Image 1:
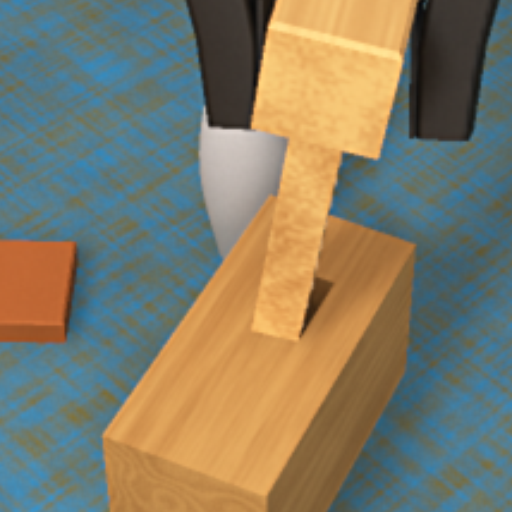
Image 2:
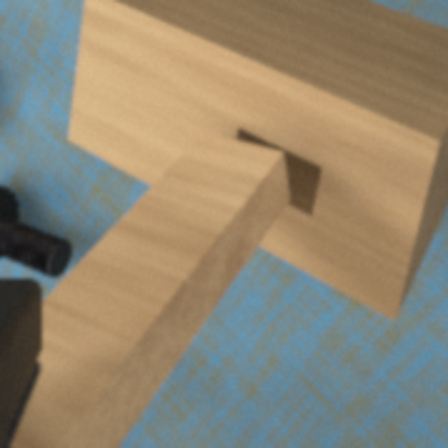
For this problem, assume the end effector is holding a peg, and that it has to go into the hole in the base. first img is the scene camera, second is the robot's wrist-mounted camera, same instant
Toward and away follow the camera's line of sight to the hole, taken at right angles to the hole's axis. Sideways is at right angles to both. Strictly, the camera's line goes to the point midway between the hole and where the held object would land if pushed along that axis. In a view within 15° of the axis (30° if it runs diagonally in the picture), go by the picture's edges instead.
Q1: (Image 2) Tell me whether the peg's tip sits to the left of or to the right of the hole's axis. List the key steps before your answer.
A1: Tip at [245, 165], hole at [274, 171]
Gap along the axis ≈ 3.2 mm
Pushed straight in, it lands at [254, 156]
Its miss has a component of 24.8 px to the left
Scale that way ≈ 5.85 px/mm
Offset = 24.8 / 5.85 = 4.2 mm
=> Left

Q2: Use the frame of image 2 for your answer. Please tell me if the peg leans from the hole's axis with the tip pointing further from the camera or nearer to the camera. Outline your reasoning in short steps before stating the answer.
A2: Tip at [245, 165]
30 mm back along its center line: [140, 294]
If it were straight, that would be at [142, 271]
The difference has a component of 18.1 px further from the camera
At about 4.92 px/mm, that's 18.1 / 4.92 = 3.7 mm
Its rear end leans asin(3.7 / 30) = 7° that way, so its tip points nearer to the camera
=> Nearer

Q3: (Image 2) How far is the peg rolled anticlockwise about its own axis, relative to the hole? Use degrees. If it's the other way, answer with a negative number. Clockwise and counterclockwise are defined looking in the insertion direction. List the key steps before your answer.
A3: Across its tip, its midline runs from [207, 155] to [286, 176]
Matched to the hole, that would run from [206, 145] to [286, 186]
So it's rolled about 14° anticlockwise
=> 14
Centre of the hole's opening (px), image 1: [295, 302]
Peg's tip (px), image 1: [283, 305]
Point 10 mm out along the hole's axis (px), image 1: [296, 269]
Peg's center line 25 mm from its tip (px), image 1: [300, 226]
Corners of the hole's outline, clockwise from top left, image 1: [291, 268], [334, 283], [300, 338], [255, 322]
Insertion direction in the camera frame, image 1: [-0.11, 0.71, 0.70]
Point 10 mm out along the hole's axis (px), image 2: [247, 201]
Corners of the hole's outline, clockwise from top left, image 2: [238, 127], [322, 167], [311, 216], [230, 174]
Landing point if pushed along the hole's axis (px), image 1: [283, 315]

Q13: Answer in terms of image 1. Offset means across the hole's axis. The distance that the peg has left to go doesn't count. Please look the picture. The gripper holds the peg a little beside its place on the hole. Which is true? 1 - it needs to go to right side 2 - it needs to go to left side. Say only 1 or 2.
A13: 1

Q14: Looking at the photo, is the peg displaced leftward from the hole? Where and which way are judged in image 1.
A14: Yes
